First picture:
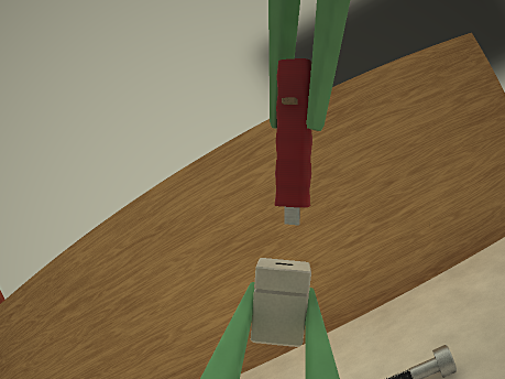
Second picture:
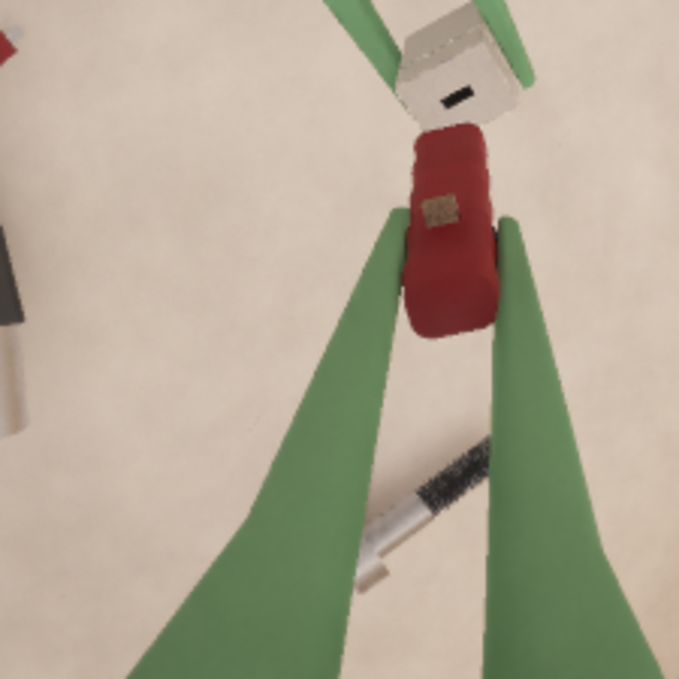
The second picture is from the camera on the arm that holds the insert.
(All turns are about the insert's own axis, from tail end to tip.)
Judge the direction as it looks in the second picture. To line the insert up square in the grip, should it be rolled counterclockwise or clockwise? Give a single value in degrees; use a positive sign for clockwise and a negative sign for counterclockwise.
18

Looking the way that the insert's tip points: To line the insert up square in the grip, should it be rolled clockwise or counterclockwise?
Clockwise
